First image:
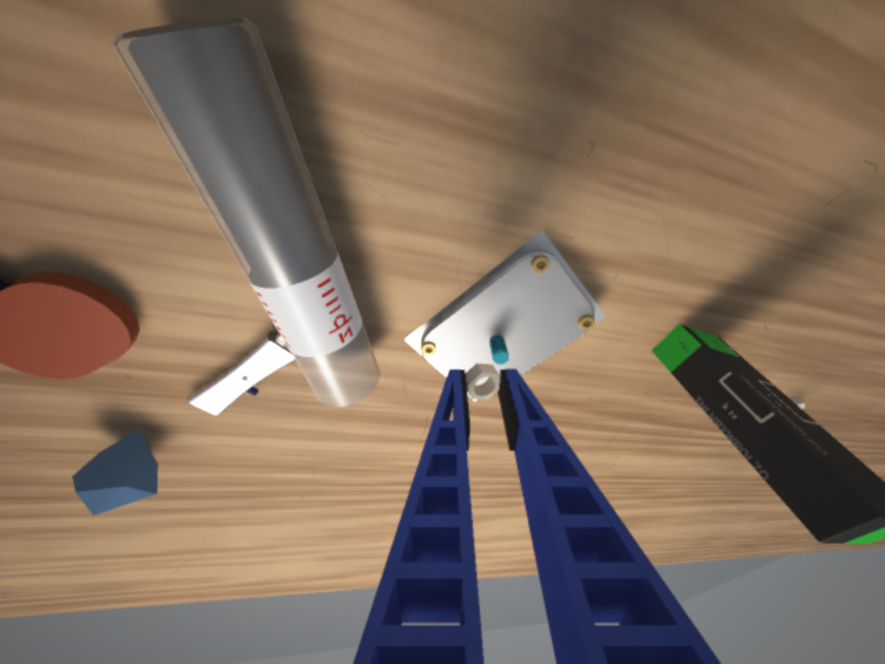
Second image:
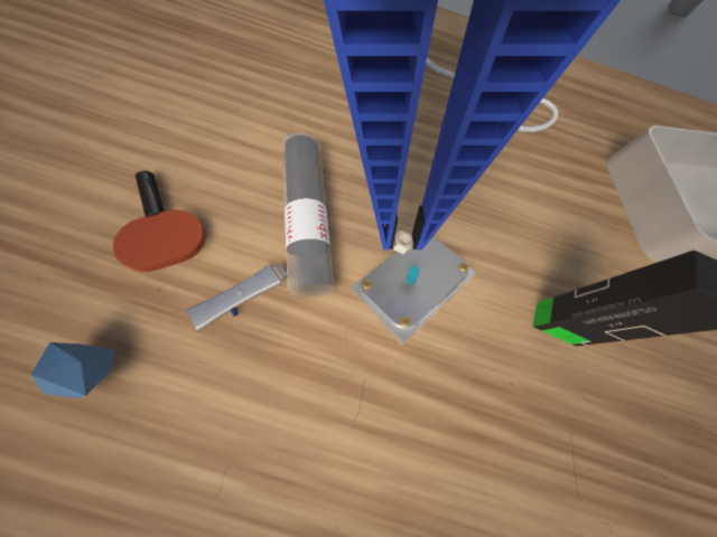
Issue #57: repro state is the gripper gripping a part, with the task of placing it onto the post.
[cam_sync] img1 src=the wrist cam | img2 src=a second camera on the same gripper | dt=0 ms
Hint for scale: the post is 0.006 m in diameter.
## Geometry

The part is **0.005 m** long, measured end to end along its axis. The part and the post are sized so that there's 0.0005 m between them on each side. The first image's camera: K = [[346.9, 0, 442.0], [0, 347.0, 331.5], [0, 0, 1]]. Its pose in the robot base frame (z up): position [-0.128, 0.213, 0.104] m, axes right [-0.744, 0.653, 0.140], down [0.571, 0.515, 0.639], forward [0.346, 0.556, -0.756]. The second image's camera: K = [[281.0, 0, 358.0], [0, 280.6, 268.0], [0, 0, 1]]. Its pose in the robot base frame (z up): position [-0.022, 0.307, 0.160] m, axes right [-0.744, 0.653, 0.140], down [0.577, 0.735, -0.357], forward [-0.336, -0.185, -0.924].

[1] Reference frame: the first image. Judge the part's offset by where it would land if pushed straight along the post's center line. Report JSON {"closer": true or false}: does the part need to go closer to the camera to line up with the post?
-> {"closer": false}
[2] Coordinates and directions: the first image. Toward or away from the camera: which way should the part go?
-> Away from the camera
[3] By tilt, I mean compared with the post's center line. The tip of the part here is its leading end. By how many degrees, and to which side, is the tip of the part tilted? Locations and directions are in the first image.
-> 15° to the left
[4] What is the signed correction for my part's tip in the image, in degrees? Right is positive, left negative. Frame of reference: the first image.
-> 15°
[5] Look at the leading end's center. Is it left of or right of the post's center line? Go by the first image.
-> Left
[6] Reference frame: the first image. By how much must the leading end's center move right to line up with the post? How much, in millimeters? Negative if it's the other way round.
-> 8.2
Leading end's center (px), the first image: [478, 376]
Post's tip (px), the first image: [501, 358]
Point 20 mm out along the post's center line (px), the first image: [510, 396]
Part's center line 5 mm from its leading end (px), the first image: [484, 386]
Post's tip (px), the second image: [414, 270]
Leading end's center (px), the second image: [400, 245]
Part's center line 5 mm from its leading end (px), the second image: [404, 239]
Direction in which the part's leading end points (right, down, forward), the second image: [-0.27, 0.49, 0.83]
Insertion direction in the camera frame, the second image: [0.00, 0.50, 0.86]
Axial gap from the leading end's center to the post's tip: 16.8 mm
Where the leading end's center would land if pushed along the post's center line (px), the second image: [396, 262]
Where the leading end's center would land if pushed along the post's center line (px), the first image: [474, 345]
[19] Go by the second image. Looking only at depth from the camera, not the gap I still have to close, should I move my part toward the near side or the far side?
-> Toward the near side.
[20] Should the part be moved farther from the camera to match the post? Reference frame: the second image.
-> No
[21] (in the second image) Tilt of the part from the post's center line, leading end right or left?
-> Left
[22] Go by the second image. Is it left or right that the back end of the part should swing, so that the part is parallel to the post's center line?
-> Left
